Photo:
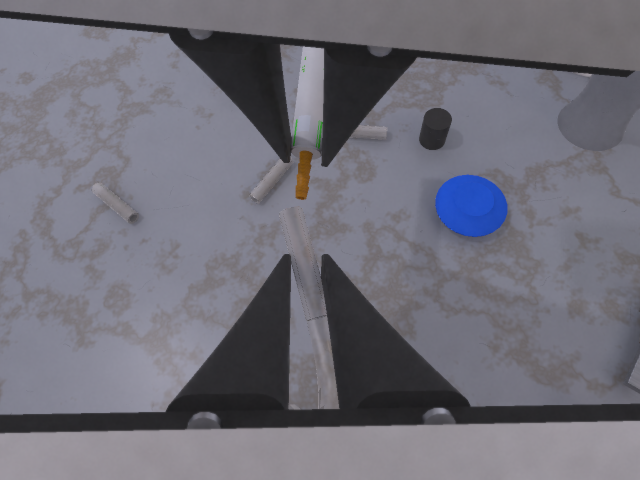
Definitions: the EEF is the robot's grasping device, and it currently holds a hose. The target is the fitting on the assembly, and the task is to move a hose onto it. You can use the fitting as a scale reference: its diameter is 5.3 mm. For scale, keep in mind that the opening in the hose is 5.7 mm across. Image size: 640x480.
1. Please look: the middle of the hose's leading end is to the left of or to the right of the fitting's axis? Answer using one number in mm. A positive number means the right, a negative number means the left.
-3.3
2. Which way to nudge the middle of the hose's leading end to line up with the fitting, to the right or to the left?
right
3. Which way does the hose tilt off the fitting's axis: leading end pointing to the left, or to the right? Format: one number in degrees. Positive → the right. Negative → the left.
-21
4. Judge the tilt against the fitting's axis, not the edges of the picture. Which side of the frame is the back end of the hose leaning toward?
Right
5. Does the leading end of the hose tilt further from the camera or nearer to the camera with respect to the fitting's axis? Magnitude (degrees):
further, 2 degrees
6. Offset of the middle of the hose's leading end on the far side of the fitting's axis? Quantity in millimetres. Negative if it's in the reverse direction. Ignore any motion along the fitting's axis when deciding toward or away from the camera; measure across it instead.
-8.5
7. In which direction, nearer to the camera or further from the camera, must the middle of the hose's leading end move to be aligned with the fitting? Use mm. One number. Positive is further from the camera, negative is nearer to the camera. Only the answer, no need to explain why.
8.5
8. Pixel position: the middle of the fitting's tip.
[300, 197]
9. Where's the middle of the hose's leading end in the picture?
[290, 211]
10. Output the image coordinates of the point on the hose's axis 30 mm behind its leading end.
[311, 291]
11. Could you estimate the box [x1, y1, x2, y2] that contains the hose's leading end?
[278, 206, 302, 215]
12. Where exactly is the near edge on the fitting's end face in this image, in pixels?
[301, 196]
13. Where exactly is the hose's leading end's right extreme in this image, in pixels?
[302, 208]
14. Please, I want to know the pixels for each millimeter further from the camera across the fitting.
0.8
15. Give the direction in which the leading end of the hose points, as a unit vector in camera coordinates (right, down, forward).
[-0.26, -0.94, 0.23]
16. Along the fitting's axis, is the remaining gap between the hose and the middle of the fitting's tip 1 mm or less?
no
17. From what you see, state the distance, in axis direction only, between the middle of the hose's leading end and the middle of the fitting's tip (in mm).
8.2 mm
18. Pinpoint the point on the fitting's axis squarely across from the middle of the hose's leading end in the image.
[298, 218]
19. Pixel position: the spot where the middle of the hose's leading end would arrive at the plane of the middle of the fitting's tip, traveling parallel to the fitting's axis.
[293, 189]
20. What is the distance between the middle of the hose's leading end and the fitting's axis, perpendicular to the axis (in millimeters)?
9.1 mm
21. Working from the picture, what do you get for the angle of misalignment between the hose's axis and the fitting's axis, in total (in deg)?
21 degrees
